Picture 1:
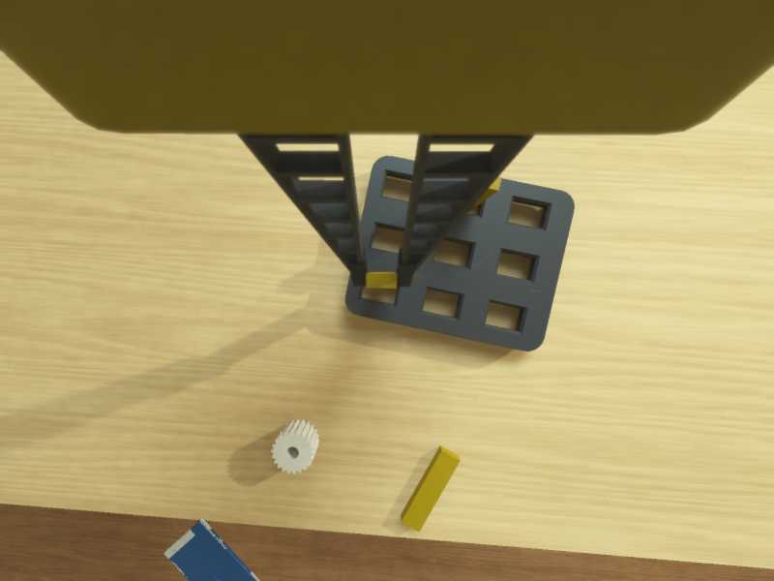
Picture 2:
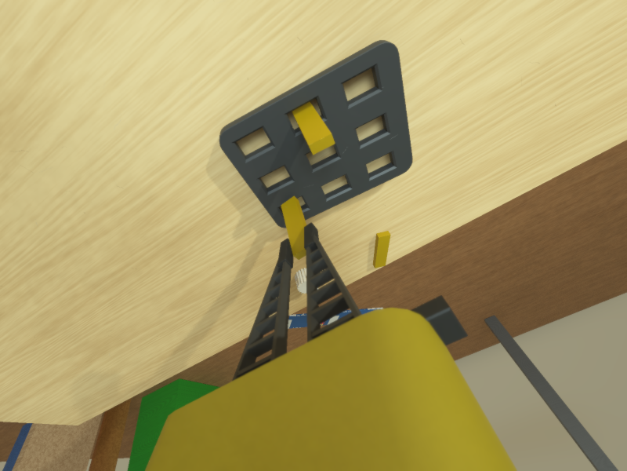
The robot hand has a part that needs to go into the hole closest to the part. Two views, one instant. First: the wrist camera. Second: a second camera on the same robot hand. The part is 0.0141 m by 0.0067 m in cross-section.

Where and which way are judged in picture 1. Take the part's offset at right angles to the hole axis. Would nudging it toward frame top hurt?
Yes
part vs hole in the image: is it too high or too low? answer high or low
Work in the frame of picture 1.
high
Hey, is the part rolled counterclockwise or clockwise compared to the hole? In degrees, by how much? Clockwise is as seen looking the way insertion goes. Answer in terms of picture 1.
11.1° counterclockwise
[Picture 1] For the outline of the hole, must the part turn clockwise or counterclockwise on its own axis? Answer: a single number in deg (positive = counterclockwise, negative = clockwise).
-11.1
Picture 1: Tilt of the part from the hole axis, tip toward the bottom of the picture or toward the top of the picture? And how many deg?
1.3° up
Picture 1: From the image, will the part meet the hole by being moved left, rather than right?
Yes
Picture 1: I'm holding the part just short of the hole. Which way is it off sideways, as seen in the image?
Right.
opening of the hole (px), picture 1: [379, 290]
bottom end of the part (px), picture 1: [382, 277]
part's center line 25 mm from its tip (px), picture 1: [382, 278]
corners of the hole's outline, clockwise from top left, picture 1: [365, 275], [399, 282], [394, 305], [360, 298]
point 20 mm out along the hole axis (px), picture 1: [379, 292]
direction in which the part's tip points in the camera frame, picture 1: [0.04, -0.06, 1.00]
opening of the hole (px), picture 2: [293, 208]
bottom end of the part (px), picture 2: [289, 202]
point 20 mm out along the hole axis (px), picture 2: [297, 223]
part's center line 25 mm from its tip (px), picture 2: [295, 222]
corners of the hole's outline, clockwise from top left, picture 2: [278, 208], [301, 197], [308, 208], [286, 219]
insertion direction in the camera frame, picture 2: [-0.20, -0.68, 0.71]
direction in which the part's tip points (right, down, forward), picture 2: [-0.21, -0.70, 0.69]
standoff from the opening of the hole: 1.4 mm
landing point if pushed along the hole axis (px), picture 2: [289, 201]
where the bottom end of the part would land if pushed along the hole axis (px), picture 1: [382, 277]
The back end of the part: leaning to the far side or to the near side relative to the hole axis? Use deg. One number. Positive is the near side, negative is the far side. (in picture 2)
-1.5
